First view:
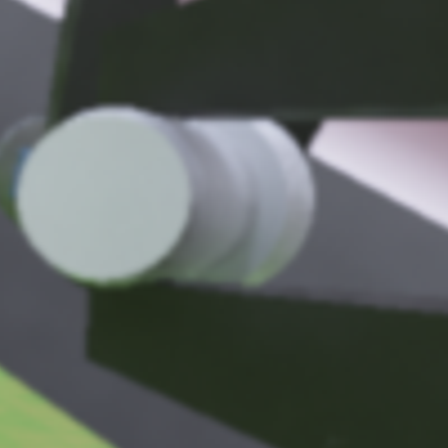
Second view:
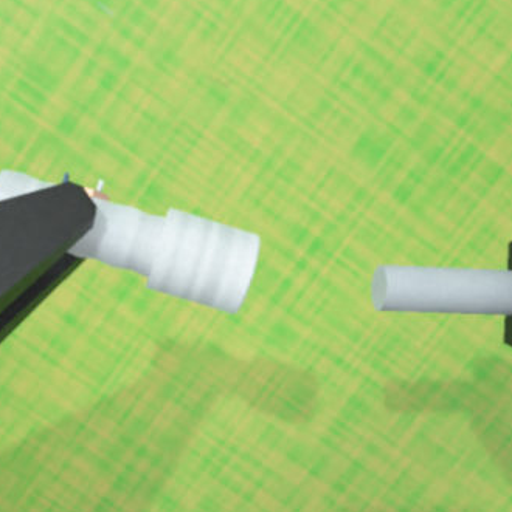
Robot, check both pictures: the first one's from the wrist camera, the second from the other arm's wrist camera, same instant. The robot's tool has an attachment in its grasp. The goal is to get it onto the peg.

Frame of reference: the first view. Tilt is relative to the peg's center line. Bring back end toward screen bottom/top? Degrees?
Toward screen bottom, 3°

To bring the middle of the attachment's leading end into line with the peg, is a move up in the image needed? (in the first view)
no

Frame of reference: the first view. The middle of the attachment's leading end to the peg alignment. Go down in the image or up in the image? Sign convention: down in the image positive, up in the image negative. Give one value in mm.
4

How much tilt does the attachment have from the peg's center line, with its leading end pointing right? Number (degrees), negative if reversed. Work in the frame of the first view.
15

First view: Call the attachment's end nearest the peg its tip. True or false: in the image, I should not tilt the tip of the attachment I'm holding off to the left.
False
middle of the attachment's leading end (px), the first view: (212, 200)
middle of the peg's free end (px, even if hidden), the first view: (173, 239)
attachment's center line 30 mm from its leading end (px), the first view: (123, 197)
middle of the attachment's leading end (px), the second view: (247, 275)
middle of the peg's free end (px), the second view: (379, 287)
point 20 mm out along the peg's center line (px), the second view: (244, 282)
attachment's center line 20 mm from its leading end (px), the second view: (108, 232)
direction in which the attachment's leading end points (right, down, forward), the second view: [0.95, 0.29, 0.10]
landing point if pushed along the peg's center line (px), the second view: (387, 280)
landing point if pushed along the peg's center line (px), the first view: (176, 188)
